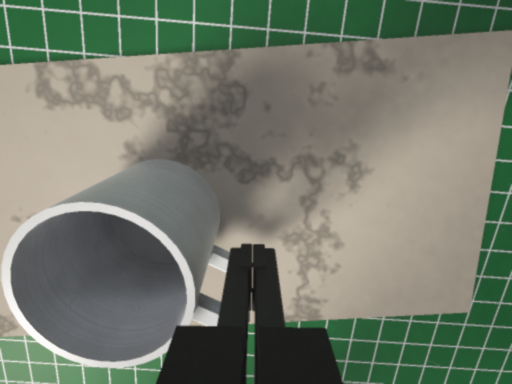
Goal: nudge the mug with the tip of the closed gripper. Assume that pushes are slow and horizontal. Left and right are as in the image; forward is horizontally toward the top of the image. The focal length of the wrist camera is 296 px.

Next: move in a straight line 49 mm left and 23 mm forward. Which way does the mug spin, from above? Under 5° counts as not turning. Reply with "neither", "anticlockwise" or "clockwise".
anticlockwise

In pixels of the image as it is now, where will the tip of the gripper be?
(148, 221)

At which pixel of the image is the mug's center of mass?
(154, 242)

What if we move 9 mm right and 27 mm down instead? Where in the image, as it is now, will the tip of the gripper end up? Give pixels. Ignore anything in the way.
(268, 240)

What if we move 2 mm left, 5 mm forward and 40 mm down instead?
(249, 223)

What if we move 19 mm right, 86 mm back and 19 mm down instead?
(283, 367)

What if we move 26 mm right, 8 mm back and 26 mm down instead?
(296, 253)

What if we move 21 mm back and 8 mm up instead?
(252, 310)

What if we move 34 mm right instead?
(320, 264)

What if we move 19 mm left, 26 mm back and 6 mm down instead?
(217, 302)

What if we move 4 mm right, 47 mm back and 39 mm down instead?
(260, 296)
